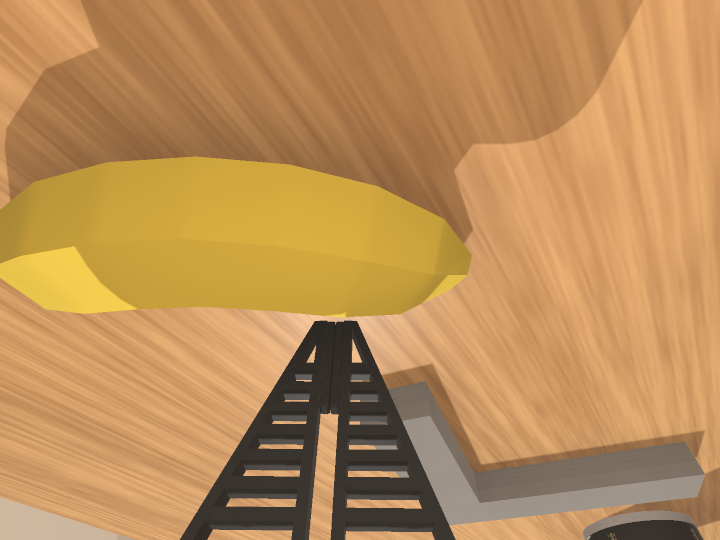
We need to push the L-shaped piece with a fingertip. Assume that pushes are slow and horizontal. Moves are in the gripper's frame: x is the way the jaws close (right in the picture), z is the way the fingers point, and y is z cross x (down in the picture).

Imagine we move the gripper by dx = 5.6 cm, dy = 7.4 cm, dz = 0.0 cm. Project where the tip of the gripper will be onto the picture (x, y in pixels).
(475, 440)

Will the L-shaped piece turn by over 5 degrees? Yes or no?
No
